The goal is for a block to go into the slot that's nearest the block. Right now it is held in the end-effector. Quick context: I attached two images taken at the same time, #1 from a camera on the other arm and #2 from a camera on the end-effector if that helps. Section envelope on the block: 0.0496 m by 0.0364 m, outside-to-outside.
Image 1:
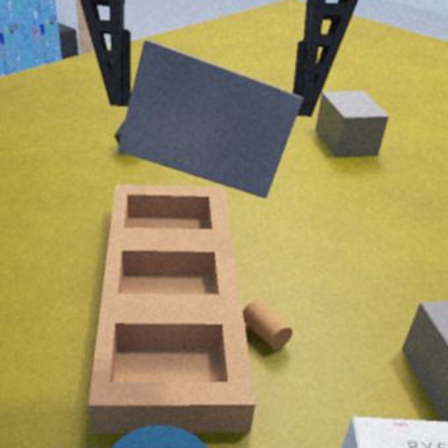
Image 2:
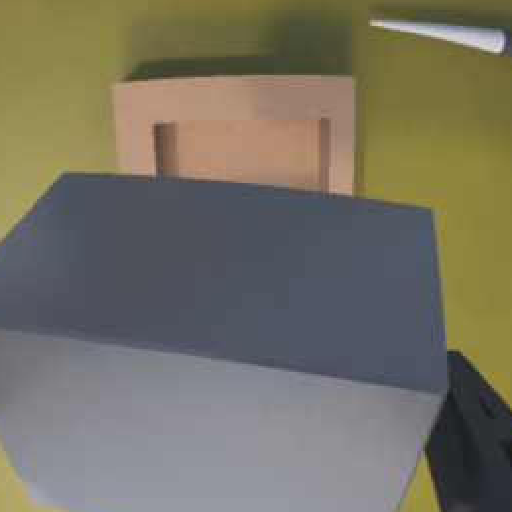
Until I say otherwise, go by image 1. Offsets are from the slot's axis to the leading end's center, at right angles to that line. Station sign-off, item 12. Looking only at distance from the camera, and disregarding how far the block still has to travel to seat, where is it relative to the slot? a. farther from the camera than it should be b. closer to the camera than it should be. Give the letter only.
b
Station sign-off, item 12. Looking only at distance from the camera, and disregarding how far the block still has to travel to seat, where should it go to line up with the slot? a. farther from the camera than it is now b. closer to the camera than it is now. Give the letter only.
a
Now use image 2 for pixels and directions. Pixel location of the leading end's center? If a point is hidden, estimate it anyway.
[239, 290]
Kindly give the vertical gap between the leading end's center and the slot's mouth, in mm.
91.1 mm
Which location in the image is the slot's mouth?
[243, 182]
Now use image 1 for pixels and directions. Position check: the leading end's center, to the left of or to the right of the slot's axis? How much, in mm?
Right, 7.0 mm
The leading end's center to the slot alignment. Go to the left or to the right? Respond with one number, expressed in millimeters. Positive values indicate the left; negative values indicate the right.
7.0
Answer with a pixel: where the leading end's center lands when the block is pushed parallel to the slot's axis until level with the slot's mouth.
[184, 353]
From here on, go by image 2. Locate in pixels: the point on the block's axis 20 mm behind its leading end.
[206, 388]
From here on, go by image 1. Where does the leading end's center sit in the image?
[191, 165]
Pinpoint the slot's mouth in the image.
[169, 351]
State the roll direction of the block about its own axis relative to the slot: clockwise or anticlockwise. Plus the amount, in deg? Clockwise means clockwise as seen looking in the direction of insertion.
Clockwise, 3°
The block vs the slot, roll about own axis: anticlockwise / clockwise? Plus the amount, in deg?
Clockwise, 3°
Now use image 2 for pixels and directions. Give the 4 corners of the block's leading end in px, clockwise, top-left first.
[69, 173], [428, 209], [382, 396], [105, 353]
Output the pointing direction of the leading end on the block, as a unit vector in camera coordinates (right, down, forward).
[0.22, -0.73, 0.65]
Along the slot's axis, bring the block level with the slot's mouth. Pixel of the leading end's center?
[219, 178]
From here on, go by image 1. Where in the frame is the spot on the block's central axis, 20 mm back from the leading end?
[209, 105]
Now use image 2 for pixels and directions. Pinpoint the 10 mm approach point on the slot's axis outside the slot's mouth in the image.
[246, 188]
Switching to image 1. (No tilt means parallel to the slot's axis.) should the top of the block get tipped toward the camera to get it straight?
yes
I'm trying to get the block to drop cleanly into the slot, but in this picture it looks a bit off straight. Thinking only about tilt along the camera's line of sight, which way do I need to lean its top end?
Toward the camera
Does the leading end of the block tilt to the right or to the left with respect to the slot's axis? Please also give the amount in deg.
Left, 15°
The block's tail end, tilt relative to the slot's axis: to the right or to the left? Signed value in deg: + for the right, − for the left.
15
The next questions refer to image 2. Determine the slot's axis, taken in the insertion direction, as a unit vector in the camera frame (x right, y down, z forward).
[-0.04, -0.52, 0.85]
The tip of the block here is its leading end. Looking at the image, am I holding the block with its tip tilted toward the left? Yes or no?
No
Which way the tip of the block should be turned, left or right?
It should be turned to the left.
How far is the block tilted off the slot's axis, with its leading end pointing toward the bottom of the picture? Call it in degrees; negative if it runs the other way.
-16
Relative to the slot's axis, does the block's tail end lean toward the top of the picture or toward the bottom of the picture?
Down
